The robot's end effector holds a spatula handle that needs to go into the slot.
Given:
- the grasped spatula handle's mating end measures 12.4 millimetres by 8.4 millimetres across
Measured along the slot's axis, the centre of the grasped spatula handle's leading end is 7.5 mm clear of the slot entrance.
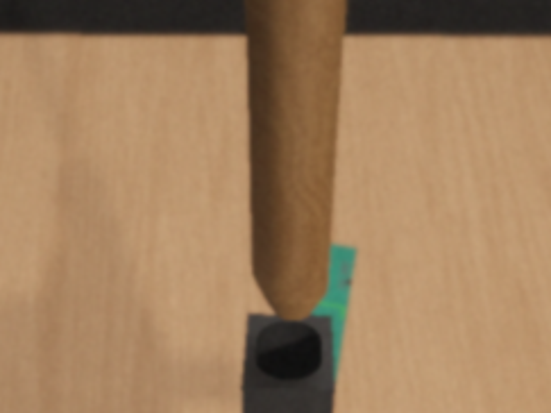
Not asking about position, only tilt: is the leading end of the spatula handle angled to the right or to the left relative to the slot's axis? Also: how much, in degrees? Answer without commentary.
0.0°

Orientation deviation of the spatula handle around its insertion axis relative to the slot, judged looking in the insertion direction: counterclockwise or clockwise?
counterclockwise

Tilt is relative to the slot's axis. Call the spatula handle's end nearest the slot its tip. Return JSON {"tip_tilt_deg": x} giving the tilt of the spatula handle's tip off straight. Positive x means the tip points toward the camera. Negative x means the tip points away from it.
{"tip_tilt_deg": 2.7}

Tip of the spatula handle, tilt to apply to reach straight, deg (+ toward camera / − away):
-2.7°
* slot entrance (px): (288, 349)
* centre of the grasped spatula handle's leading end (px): (288, 305)
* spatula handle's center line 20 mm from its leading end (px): (291, 158)
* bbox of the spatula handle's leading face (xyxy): [266, 291, 311, 320]
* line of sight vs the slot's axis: 51.7°
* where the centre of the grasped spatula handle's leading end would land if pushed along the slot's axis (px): (287, 349)
